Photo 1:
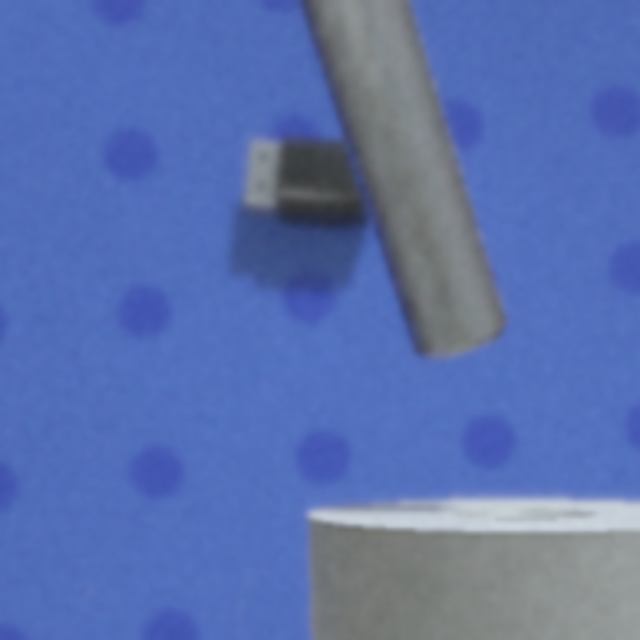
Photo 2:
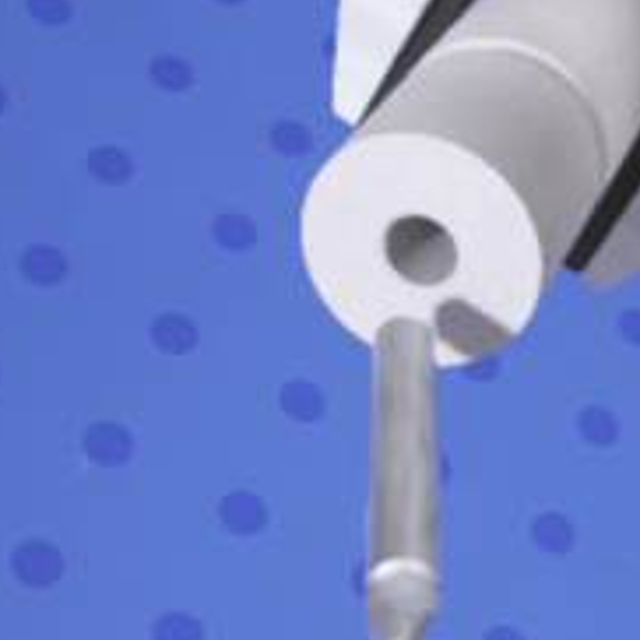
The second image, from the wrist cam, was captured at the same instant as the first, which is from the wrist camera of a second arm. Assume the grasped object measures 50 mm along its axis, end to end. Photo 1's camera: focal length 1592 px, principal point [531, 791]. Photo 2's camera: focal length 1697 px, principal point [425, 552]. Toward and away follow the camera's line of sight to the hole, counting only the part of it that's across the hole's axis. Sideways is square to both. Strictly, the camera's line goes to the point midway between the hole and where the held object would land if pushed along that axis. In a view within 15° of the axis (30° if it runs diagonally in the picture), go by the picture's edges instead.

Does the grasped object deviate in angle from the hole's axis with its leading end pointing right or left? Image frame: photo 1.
Right
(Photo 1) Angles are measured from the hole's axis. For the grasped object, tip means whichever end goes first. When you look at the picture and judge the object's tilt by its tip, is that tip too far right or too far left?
The tip is too far right.
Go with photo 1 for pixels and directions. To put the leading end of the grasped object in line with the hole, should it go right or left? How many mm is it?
Right, 2.0 mm
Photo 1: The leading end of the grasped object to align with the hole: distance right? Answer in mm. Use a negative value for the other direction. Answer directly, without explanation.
2.0
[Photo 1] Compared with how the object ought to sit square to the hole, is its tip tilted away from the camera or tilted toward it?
Away from the camera
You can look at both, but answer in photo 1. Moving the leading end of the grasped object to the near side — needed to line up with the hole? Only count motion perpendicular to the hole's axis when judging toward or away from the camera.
Yes
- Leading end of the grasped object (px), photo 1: [464, 348]
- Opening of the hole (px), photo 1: [522, 513]
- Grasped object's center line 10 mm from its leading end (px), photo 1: [368, 44]
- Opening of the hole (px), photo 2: [419, 253]
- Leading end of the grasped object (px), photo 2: [404, 339]
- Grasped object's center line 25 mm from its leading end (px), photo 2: [403, 627]
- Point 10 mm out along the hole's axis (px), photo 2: [358, 336]
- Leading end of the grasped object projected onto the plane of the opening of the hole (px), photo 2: [435, 294]
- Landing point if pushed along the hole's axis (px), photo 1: [465, 509]
